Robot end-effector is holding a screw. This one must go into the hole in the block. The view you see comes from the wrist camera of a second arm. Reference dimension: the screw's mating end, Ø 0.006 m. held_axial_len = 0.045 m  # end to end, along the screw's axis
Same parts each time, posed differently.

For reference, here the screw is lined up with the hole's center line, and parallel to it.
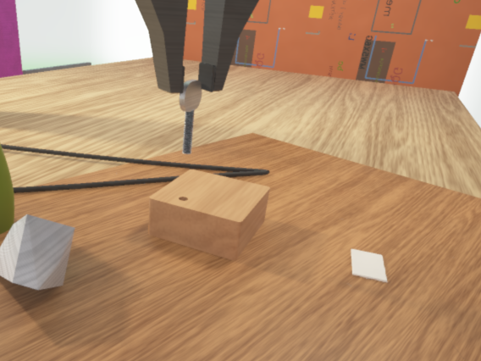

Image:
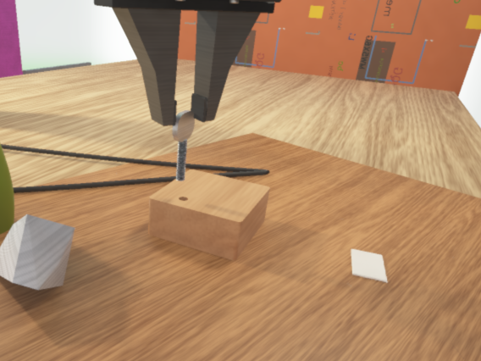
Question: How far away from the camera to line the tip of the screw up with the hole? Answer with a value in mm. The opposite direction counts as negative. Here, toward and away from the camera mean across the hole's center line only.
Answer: -0.5

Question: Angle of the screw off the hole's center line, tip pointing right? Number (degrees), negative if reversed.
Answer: 0
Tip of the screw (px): (180, 179)
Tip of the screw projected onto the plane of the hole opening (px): (179, 198)
